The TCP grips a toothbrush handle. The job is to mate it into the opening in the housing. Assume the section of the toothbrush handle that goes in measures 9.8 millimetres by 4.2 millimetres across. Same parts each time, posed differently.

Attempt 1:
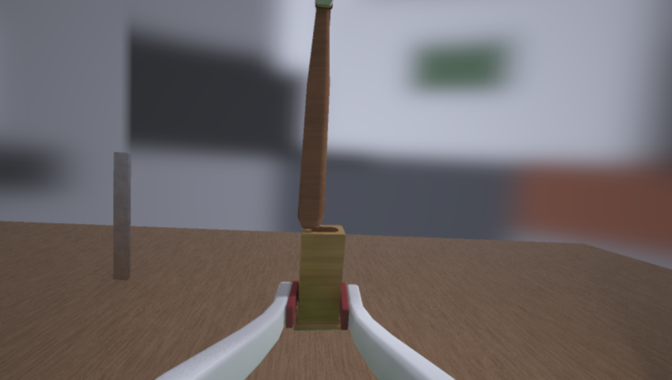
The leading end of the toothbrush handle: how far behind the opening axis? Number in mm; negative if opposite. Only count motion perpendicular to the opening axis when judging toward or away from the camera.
-2.8

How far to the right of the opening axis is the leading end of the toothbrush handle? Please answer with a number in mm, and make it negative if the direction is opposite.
-4.7

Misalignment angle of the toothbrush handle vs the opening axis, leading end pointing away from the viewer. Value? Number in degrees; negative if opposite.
-30

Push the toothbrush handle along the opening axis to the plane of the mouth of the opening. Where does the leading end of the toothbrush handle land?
(309, 231)

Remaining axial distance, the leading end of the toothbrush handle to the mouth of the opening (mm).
1.2 mm

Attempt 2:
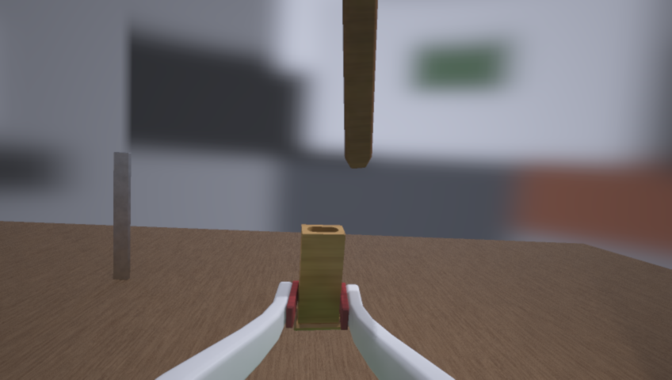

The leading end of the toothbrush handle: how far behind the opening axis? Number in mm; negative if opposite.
+1.5

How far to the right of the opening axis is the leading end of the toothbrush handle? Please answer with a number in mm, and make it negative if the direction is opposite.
+11.2

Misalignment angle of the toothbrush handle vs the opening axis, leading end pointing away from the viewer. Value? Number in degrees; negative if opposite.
+21

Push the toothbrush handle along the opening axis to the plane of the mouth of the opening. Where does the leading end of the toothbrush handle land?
(352, 230)

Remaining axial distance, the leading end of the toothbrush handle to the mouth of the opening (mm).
24.3 mm

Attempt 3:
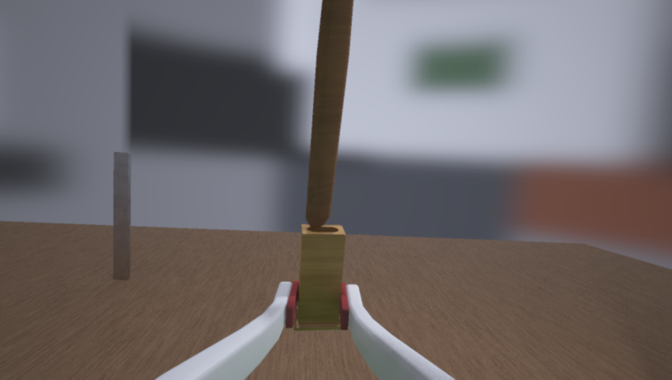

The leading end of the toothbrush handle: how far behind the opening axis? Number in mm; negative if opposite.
+2.3

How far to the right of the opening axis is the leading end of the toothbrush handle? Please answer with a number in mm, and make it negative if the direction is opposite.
-2.2

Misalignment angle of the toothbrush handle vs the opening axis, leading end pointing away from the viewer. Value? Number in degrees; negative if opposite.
+21

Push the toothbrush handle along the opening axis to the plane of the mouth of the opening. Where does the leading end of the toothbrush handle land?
(317, 227)

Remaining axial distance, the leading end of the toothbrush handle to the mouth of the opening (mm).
0.9 mm

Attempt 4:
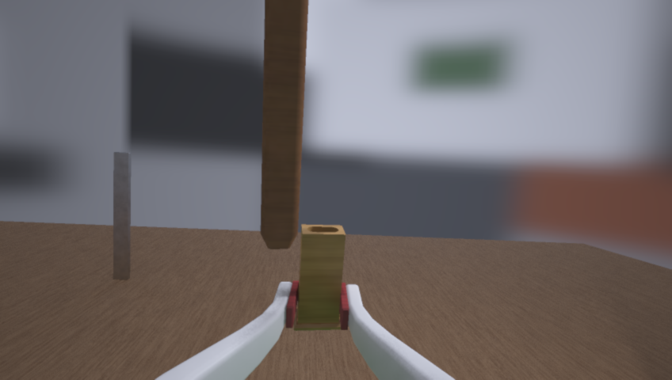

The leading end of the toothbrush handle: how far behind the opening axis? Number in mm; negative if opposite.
-31.7

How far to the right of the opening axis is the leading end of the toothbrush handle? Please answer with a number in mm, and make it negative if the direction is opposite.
-13.4

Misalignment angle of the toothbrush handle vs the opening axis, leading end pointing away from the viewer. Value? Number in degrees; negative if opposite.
0

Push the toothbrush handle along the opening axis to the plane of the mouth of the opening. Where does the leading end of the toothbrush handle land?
(278, 267)

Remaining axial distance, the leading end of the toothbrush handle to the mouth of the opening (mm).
5.8 mm
